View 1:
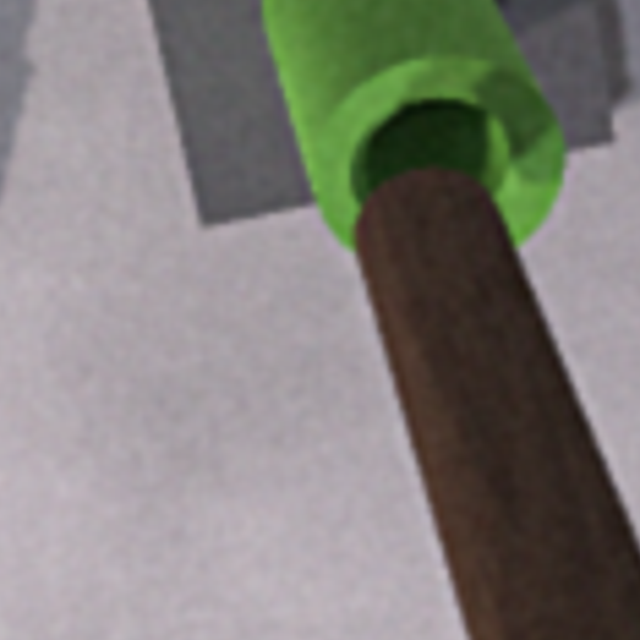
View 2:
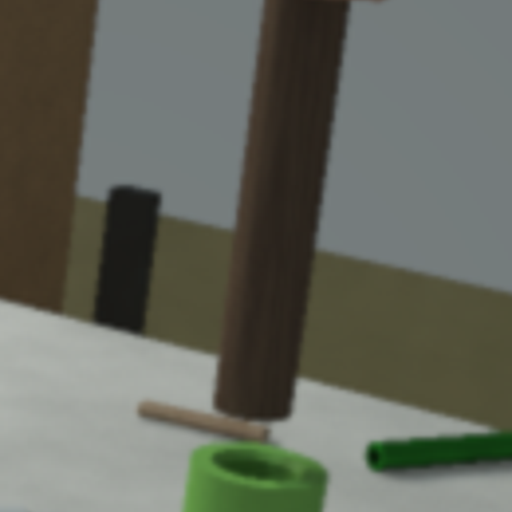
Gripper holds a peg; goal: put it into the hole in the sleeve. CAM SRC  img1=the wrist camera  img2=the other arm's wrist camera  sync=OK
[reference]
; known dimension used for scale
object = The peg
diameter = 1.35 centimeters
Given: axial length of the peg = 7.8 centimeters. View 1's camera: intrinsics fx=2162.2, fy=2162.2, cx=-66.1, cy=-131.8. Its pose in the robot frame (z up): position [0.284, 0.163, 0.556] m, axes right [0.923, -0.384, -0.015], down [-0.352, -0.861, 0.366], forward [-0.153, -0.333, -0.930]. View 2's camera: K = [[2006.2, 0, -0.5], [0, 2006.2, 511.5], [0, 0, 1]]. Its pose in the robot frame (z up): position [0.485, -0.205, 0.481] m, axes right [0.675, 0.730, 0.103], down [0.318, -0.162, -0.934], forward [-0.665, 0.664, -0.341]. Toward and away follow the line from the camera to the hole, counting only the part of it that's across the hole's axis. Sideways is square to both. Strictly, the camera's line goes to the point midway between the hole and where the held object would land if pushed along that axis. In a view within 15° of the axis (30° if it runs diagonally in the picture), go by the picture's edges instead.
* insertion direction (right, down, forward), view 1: [0.01, -0.37, 0.93]
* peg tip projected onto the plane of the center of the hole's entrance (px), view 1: x=409, y=183
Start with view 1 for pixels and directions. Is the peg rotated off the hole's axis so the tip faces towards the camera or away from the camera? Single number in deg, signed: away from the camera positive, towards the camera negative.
-0.7
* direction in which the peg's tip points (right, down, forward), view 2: [-0.09, 0.94, 0.34]
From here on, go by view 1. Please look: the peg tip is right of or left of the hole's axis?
left
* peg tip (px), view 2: x=251, y=410
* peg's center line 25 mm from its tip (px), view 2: x=271, y=264
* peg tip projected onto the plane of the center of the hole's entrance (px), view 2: x=244, y=459
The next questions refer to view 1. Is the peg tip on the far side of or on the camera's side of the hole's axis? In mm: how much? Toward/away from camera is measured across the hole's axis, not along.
0.4 mm to the far side
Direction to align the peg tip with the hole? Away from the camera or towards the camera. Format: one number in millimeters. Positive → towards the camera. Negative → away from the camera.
0.4
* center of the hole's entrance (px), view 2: x=259, y=464
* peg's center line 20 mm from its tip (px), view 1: x=474, y=364
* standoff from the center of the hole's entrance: 8.9 mm
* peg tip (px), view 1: x=427, y=233
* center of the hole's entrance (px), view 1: x=438, y=169
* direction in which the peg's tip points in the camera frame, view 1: [0.02, -0.38, 0.92]
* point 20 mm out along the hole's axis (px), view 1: x=486, y=285
